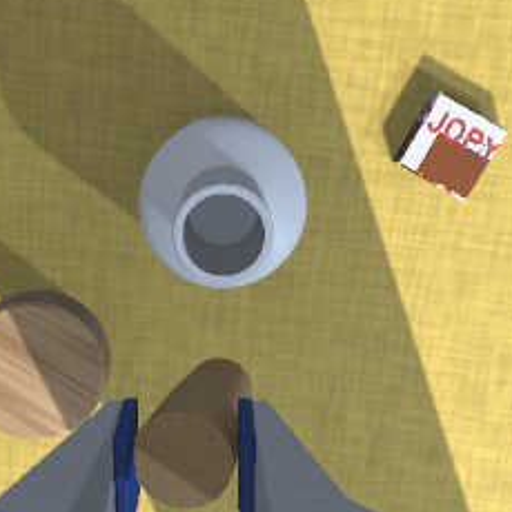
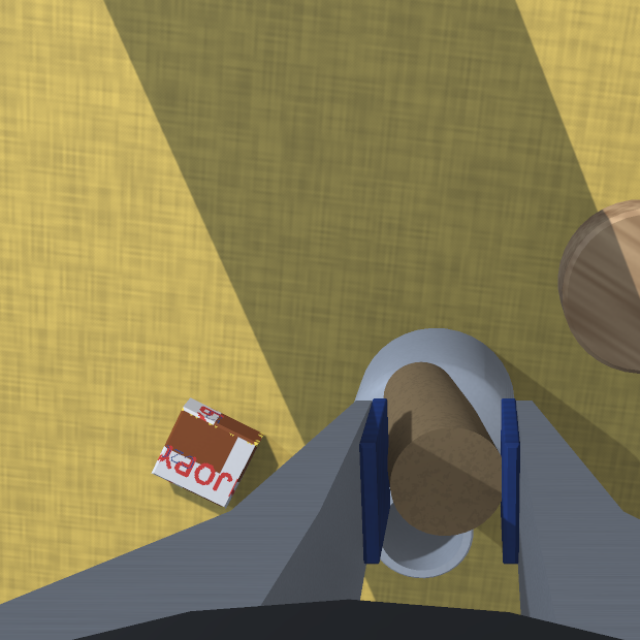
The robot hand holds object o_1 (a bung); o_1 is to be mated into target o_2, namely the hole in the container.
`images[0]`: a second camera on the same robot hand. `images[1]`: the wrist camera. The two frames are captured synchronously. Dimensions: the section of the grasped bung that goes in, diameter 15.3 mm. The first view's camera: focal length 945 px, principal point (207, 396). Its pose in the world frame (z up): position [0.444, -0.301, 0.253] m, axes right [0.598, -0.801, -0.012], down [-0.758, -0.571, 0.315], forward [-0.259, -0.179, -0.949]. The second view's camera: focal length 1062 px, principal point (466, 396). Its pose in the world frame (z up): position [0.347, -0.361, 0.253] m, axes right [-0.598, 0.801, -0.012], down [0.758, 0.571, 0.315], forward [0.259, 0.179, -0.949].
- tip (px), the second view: (420, 396)
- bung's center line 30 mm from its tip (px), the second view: (442, 462)
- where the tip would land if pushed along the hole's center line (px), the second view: (421, 385)
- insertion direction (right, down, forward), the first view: [0.01, -0.31, 0.95]
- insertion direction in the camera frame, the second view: [0.01, -0.31, 0.95]
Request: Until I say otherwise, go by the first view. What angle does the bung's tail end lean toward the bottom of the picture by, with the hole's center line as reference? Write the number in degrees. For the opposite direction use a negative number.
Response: 0
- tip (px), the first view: (220, 389)
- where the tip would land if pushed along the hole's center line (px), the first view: (220, 379)
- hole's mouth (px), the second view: (421, 532)
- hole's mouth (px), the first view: (223, 235)
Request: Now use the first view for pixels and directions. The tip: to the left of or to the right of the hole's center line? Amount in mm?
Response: left, 0.5 mm
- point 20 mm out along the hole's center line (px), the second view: (414, 584)
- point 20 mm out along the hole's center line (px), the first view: (223, 253)
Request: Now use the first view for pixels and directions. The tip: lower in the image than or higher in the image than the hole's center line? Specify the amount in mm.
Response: lower, 28.5 mm
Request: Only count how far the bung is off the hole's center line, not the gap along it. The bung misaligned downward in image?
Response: Yes
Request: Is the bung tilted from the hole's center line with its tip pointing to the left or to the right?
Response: right
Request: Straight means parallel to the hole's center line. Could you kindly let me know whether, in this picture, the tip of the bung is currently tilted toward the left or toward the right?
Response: The tip is tilted toward the right.
